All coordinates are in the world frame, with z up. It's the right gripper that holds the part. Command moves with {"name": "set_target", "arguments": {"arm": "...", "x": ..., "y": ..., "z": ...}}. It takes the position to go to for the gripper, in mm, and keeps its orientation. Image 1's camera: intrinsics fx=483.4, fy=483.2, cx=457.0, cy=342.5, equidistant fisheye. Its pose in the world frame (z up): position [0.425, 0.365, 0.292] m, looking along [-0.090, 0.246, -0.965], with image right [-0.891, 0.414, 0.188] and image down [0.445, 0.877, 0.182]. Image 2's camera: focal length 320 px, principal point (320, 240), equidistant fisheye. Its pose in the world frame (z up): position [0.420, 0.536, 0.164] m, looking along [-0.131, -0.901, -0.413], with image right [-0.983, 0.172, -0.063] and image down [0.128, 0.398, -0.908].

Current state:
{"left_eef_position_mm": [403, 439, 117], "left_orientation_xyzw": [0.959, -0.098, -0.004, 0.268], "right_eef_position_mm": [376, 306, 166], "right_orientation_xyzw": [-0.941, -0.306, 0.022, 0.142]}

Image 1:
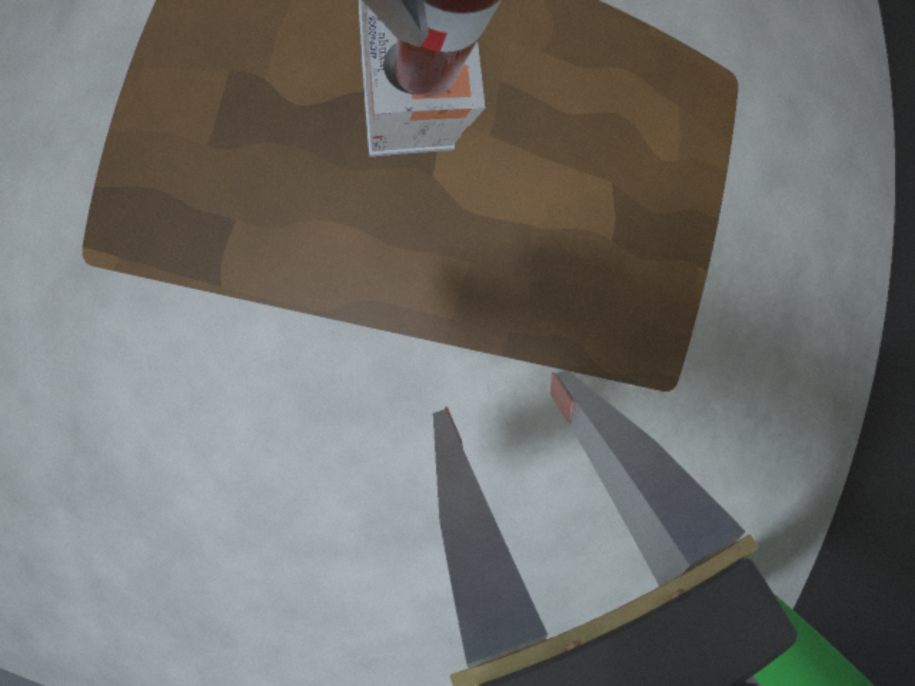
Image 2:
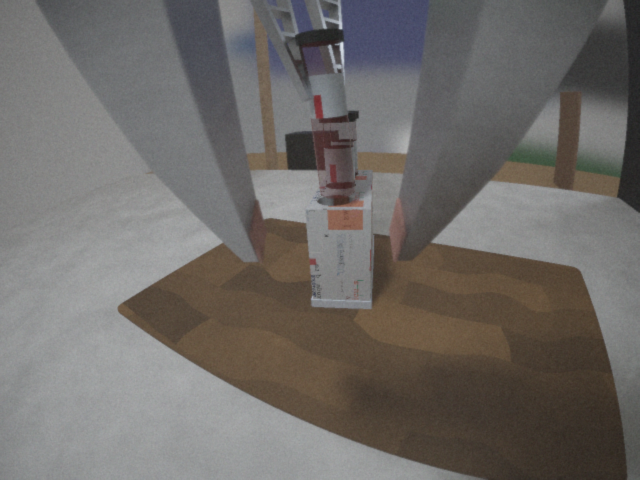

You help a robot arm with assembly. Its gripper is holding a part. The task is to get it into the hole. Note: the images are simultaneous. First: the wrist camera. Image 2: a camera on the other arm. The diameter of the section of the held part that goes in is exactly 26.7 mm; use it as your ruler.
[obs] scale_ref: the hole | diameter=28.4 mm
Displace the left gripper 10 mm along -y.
{"name": "set_target", "arguments": {"arm": "left", "x": 403, "y": 429, "z": 117}}
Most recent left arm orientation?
[0.959, -0.098, -0.004, 0.268]
